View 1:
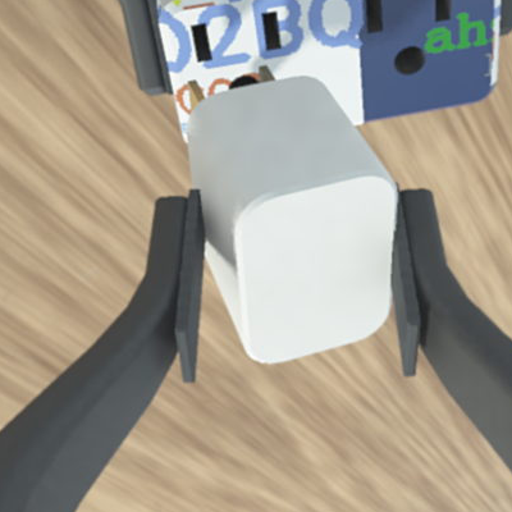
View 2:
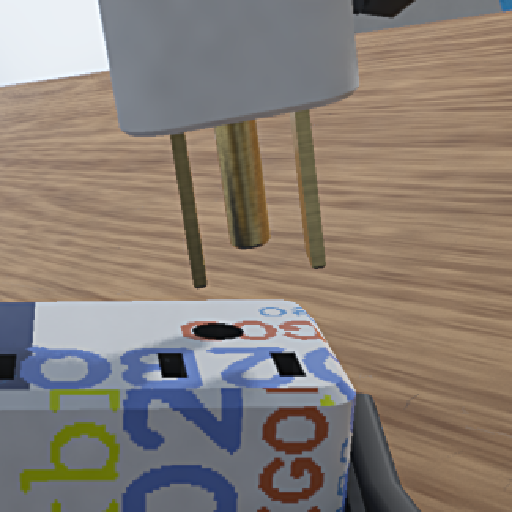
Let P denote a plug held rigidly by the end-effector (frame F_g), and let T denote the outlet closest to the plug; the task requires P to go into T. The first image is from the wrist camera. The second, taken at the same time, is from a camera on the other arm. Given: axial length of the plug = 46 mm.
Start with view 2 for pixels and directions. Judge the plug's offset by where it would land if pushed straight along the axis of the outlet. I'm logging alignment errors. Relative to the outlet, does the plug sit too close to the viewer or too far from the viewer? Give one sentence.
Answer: It sits too far from the viewer.
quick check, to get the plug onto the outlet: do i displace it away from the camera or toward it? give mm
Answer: toward the camera, 4.6 mm
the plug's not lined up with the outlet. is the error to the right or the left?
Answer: to the right
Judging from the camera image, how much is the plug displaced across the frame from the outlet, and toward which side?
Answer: 2.9 mm toward the right
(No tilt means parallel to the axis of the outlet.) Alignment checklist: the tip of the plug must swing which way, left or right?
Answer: left
